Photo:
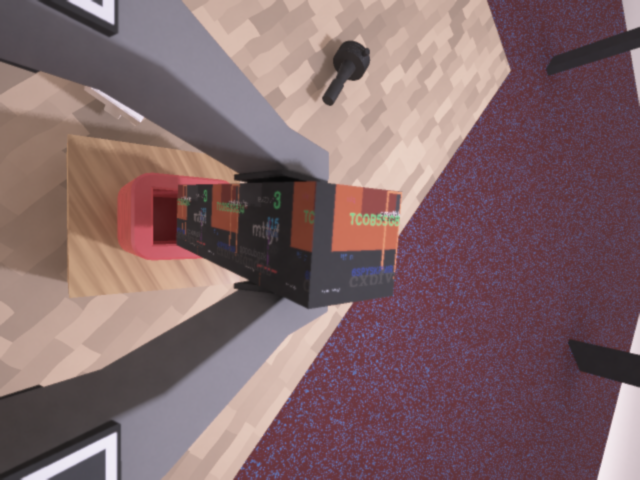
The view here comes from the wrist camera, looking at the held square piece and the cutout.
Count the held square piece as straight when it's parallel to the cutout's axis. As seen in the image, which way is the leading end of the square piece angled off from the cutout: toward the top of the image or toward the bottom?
top
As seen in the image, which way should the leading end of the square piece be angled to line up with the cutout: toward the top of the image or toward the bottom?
bottom
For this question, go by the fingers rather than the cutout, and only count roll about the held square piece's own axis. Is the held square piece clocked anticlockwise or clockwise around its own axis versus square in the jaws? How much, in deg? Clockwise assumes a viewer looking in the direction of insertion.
0.0 degrees
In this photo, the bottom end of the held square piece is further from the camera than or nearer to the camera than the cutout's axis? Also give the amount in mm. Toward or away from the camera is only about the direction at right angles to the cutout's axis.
further, 4.2 mm
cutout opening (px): (182, 217)
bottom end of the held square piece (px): (207, 216)
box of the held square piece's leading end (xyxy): [176, 184, 235, 245]
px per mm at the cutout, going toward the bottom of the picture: 1.9
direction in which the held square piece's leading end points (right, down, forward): [-0.60, -0.12, 0.79]
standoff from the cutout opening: 26.2 mm
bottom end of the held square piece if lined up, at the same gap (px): (198, 216)
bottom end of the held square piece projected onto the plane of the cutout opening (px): (190, 217)
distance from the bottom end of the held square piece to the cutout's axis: 4.2 mm
